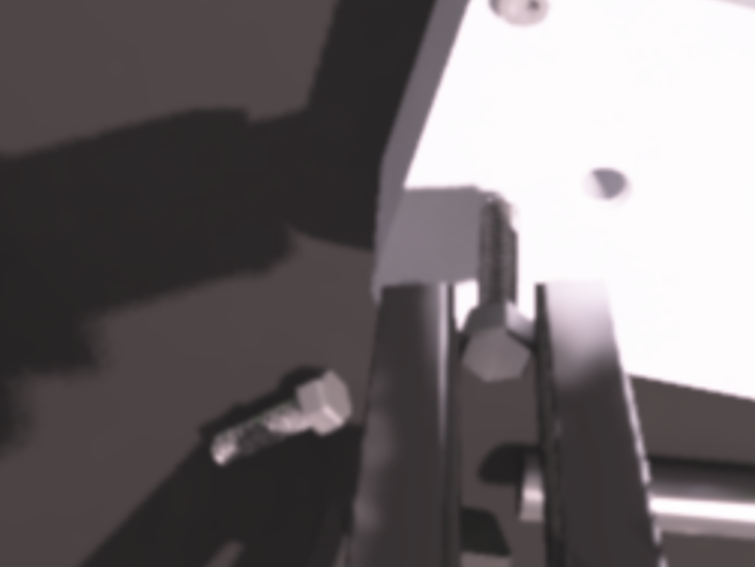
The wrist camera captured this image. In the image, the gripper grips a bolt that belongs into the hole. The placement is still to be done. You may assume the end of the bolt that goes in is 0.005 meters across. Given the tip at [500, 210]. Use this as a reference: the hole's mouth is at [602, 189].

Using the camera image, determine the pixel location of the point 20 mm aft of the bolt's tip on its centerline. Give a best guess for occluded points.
[496, 337]
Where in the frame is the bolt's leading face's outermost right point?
[519, 210]
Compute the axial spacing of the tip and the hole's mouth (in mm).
1.8 mm
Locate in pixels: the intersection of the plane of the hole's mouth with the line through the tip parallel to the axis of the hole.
[499, 200]
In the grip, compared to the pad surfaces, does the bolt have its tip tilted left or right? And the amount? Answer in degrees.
Right, 3°
